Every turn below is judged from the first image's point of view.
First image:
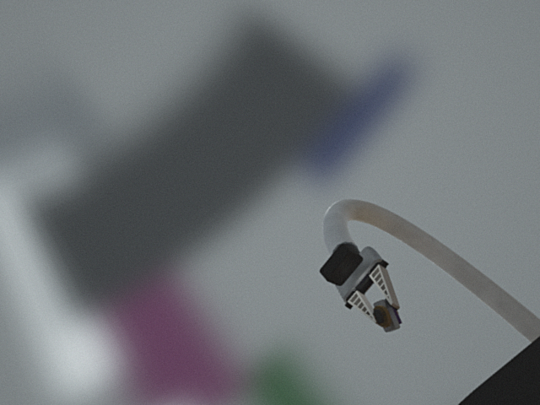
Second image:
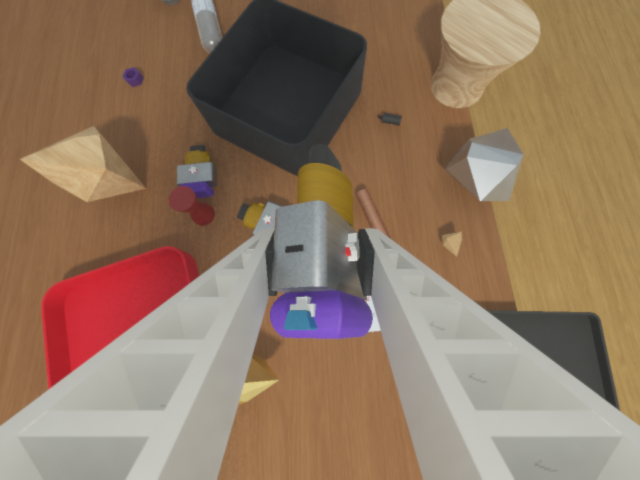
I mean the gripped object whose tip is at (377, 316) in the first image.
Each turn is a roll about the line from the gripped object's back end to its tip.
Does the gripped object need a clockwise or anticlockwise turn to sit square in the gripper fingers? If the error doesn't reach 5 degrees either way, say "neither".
Anticlockwise
